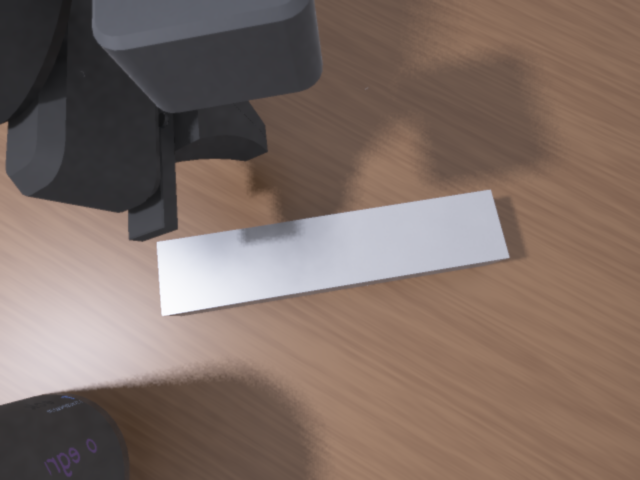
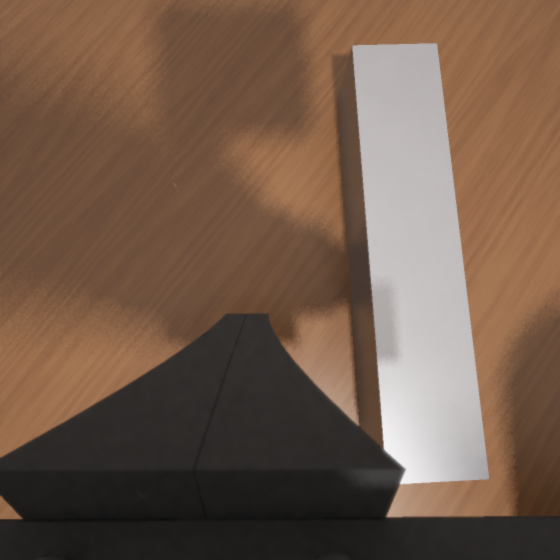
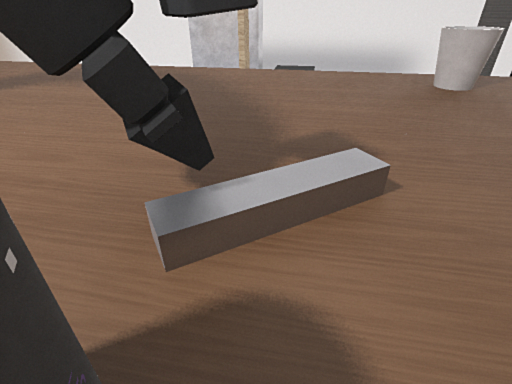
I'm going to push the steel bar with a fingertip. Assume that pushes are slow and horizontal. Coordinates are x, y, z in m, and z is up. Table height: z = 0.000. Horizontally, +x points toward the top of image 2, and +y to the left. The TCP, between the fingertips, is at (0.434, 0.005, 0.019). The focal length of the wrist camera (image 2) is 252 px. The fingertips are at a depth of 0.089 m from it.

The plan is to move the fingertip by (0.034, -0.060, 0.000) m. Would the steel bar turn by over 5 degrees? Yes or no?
No

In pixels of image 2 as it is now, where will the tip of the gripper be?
(413, 236)

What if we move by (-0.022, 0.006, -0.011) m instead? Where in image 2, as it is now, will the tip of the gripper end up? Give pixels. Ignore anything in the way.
(235, 383)
